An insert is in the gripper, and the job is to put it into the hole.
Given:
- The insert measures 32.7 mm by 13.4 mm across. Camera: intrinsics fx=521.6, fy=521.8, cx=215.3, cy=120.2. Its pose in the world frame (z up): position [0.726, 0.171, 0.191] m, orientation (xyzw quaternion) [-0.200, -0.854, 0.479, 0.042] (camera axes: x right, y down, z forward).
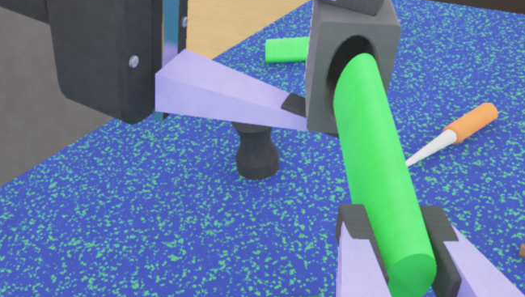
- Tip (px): [355, 91]
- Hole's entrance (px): [350, 82]
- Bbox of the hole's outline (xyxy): [325, 37, 376, 122]
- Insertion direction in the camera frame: [0.12, -0.59, 0.80]
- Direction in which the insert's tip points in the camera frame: [0.02, -0.73, 0.69]
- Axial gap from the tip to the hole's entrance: 10 mm
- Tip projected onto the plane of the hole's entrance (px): [352, 75]
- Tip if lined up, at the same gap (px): [353, 99]
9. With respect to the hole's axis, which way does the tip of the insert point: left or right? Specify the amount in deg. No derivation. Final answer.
Left, 2.6°
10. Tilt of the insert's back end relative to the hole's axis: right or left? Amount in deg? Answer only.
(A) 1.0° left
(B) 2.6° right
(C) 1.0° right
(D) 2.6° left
B
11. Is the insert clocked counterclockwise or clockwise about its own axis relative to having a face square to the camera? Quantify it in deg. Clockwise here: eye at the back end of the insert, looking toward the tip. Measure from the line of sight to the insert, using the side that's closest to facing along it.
Clockwise, 20.0°
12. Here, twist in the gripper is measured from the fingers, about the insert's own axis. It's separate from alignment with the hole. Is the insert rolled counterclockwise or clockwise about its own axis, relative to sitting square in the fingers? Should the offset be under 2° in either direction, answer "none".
none
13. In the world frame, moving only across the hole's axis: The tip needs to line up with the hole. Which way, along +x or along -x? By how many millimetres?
0 mm
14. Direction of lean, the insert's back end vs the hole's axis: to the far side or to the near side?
Far side
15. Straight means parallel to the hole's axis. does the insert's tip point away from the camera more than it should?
no
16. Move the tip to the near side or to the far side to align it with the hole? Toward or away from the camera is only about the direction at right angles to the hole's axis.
Far side
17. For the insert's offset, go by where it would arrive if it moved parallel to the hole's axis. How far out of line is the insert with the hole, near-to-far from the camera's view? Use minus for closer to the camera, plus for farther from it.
-3 mm
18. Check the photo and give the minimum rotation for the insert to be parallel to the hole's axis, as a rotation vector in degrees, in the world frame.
[9, -5, -4]
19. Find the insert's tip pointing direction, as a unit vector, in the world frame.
[-0.42, -0.88, 0.23]
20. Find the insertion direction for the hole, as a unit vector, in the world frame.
[-0.50, -0.87, 0.05]
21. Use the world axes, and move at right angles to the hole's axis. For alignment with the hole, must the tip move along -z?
Yes
